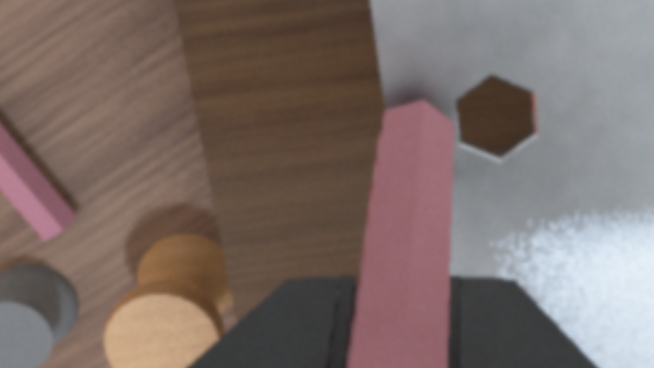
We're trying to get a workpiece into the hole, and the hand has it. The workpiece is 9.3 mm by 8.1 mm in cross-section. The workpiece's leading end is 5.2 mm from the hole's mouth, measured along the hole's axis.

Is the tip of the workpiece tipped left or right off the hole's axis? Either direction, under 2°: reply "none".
Right

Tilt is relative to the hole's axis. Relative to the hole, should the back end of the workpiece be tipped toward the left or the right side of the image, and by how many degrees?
Toward the right side, 7 degrees

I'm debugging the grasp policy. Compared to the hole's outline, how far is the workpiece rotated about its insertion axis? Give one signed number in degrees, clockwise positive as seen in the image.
19°

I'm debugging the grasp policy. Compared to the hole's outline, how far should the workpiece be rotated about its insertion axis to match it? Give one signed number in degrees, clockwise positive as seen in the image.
-19°

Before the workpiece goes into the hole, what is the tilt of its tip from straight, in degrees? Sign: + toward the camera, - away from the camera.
+12°

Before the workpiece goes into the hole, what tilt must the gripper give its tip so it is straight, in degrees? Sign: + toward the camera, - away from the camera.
-12°

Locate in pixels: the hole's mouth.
[496, 118]

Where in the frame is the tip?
[415, 133]

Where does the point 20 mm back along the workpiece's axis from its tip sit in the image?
[406, 238]

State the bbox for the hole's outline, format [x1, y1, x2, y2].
[456, 77, 535, 157]

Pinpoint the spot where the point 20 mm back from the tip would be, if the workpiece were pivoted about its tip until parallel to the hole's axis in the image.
[421, 198]

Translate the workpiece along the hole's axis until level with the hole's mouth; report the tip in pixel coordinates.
[414, 120]
